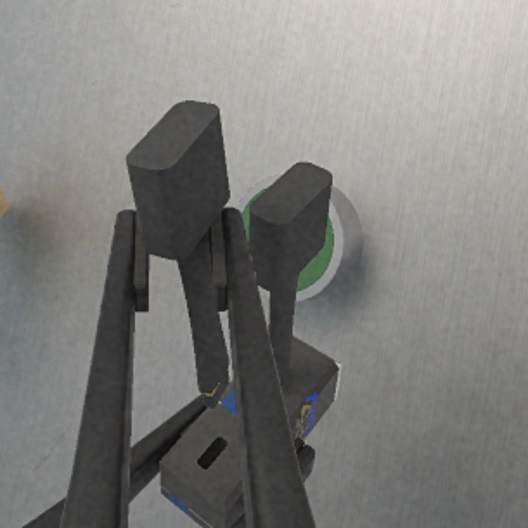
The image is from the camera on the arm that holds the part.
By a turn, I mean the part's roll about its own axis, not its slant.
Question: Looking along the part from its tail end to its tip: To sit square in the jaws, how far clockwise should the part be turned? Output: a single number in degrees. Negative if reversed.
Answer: -29.3

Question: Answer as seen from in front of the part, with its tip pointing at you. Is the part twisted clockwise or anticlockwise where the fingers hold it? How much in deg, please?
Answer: 29.3° anticlockwise

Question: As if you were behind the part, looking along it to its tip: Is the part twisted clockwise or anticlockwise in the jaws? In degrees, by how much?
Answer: 29.3° clockwise

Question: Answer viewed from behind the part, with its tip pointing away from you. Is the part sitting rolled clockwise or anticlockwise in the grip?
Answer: Clockwise
